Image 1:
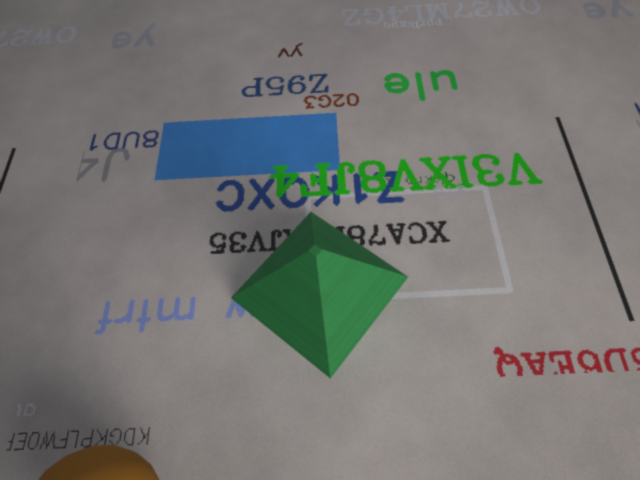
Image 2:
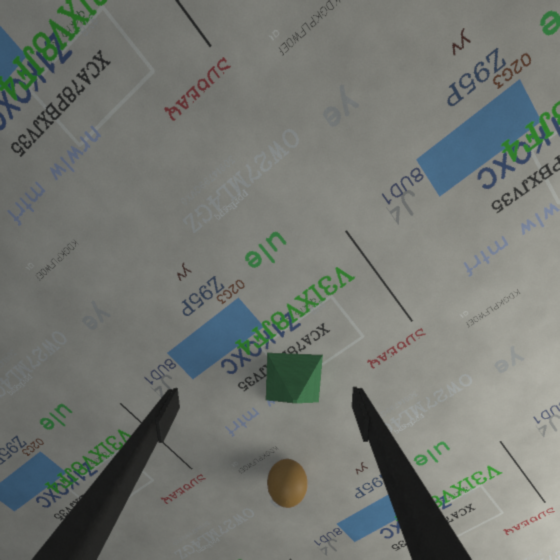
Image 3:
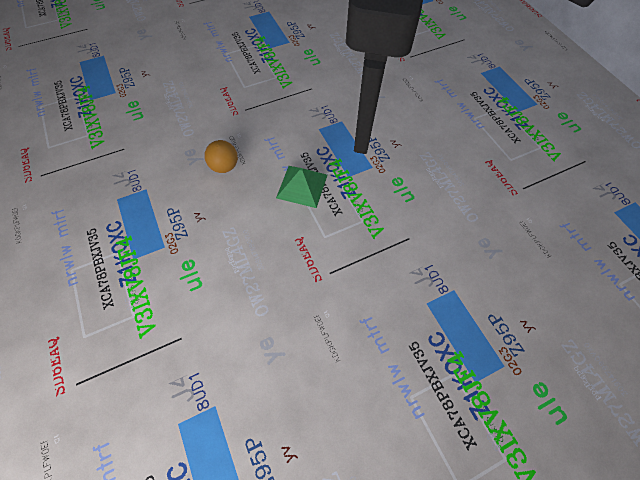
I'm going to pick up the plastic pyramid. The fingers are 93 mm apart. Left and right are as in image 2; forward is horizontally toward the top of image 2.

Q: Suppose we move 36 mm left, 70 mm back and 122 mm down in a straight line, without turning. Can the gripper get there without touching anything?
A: No.
